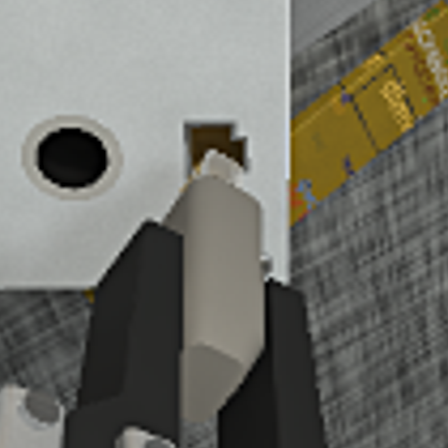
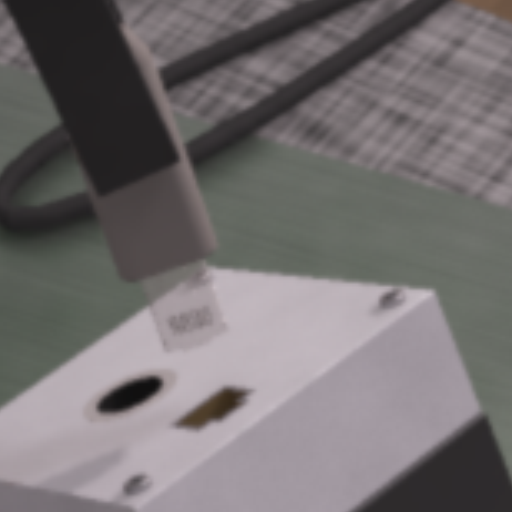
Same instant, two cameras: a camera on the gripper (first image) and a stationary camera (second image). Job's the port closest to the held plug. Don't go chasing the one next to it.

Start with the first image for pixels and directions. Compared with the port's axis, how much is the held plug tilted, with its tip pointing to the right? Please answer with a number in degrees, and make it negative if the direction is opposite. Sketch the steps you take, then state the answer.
Tip at [209, 180]
50 mm back along its center line: [199, 355]
If it were straight, that would be at [207, 377]
The difference has a component of 7.5 px to the left
At about 7.11 px/mm, that's 7.5 / 7.11 = 1.1 mm
Its rear end leans asin(1.1 / 50) = 1° that way, so its tip points to the right
Final answer: 1
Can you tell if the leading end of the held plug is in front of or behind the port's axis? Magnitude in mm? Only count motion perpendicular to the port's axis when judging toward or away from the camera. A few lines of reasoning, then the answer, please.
The first image: tip at [209, 180], port at [210, 155]
The second image: tip at [196, 337], port at [212, 408]
Let g be the gap along the axis, d the offset away from the first image's camera, and s the offset to the right in the first image
s ≈ -0.3 mm
In the first image it looks 4.5 mm out along the axis: 0.54 g + 0.84 d = 4.5
In the second image it looks 12.5 mm out along the axis: 0.93 g - 0.18 d - 0.33 s = 12.5
Solving: g = 12.8 mm, d = -2.9 mm
Final answer: 2.9 mm in front
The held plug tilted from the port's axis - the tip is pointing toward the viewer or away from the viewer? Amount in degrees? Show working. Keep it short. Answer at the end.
If it were straight, the held plug would be seen about 34° from end-on
It's seen about 29° from end-on
Its rear end leans 34 - 29 = 5° toward the viewer, so its tip points away from the viewer
Final answer: 5° away
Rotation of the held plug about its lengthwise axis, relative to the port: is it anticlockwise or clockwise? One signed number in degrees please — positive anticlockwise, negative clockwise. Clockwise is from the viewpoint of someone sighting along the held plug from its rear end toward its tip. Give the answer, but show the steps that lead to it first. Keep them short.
Across its tip, its midline runs from [187, 168] to [230, 192]
Matched to the port, that would run from [183, 181] to [234, 180]
So it's rolled about 34° clockwise
Final answer: -34
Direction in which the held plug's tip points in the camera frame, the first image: [0.03, -0.57, 0.82]
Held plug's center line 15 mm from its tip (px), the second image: [168, 260]
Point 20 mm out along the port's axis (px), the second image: [170, 311]
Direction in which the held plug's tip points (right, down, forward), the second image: [0.30, 0.86, 0.41]
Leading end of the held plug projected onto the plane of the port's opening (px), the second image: [223, 399]
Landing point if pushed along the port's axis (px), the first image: [209, 141]
